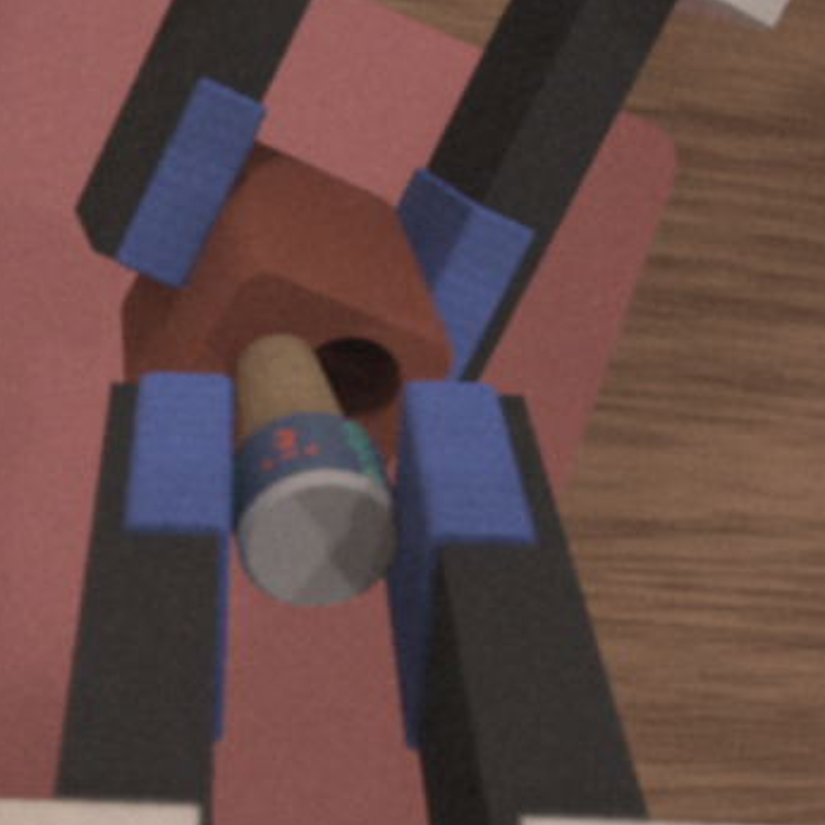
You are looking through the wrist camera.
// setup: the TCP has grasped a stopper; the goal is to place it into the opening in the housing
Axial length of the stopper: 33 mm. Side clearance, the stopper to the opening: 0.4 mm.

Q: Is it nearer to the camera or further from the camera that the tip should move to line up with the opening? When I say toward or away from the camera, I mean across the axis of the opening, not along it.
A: Further

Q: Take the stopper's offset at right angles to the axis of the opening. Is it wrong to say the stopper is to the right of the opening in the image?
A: Yes
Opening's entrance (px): x=347, y=383
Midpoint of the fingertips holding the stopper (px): x=310, y=483
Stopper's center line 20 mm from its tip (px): x=301, y=467
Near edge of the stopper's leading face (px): x=267, y=336
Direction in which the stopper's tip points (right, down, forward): [-0.09, -0.46, 0.88]

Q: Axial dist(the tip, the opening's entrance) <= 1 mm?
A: Yes
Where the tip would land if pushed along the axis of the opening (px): x=276, y=368
